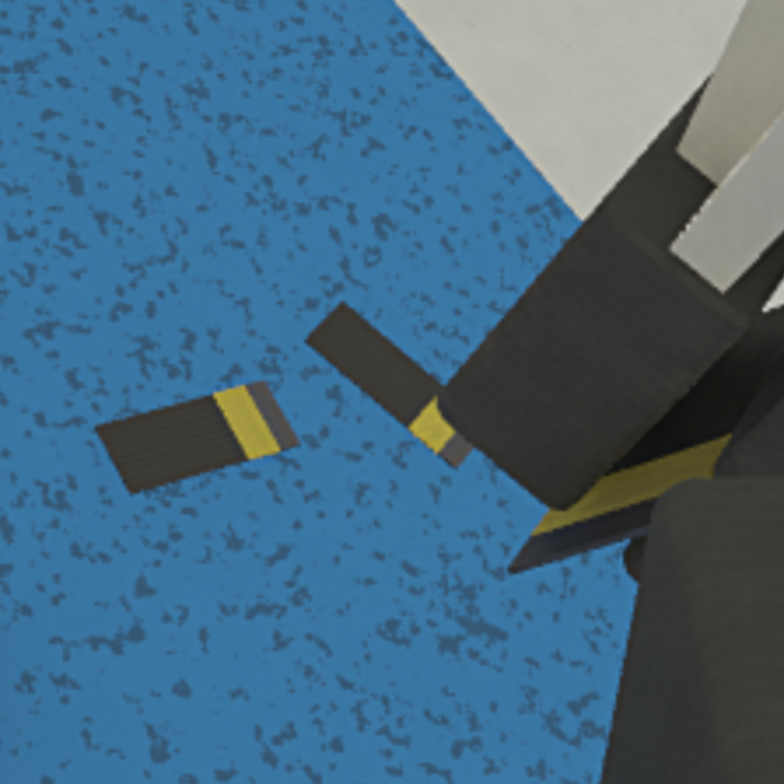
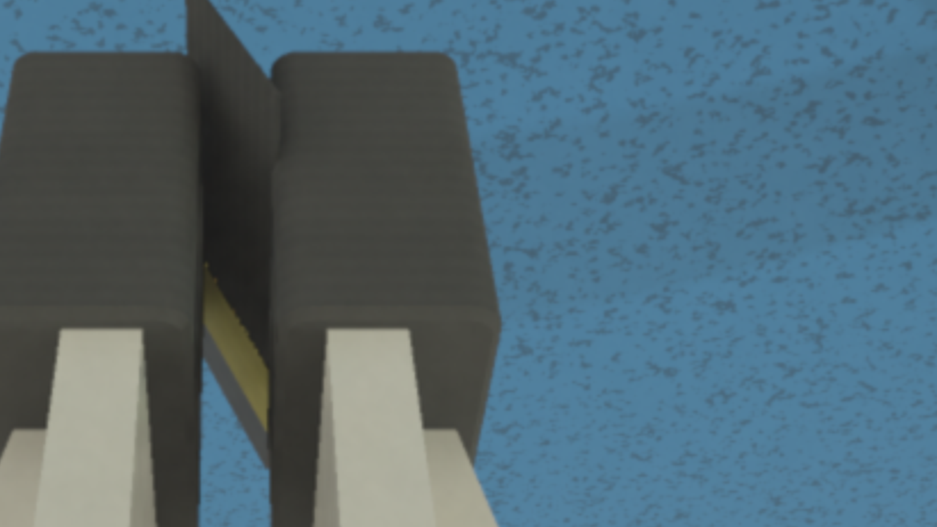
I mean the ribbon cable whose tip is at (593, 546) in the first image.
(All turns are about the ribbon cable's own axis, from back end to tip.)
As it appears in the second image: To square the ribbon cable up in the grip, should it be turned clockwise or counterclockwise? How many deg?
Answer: Clockwise, 24°
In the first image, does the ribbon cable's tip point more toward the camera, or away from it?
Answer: Toward
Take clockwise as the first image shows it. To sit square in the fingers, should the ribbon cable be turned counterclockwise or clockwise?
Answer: Counterclockwise
